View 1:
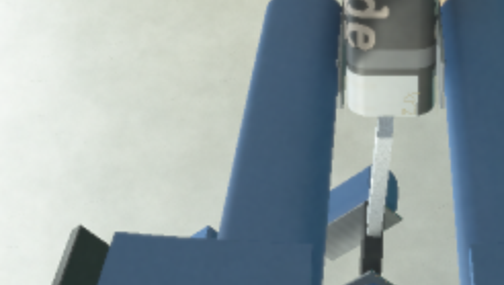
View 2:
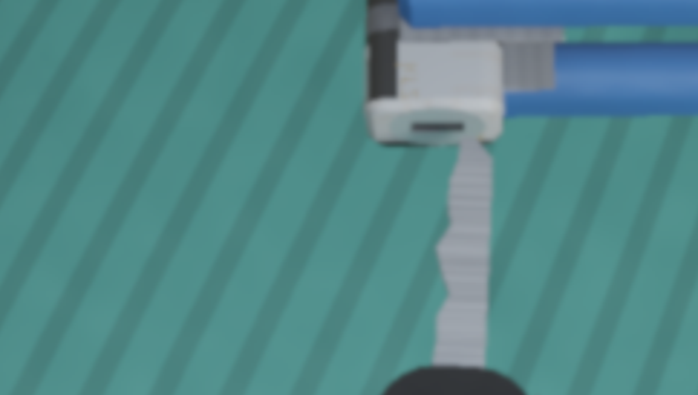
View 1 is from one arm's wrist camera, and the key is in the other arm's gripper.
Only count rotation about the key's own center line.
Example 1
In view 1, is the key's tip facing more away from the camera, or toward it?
toward
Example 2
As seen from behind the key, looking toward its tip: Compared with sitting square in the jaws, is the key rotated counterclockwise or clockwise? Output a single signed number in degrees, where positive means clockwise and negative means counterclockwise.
0
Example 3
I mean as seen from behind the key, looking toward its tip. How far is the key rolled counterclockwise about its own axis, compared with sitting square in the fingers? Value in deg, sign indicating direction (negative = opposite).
0
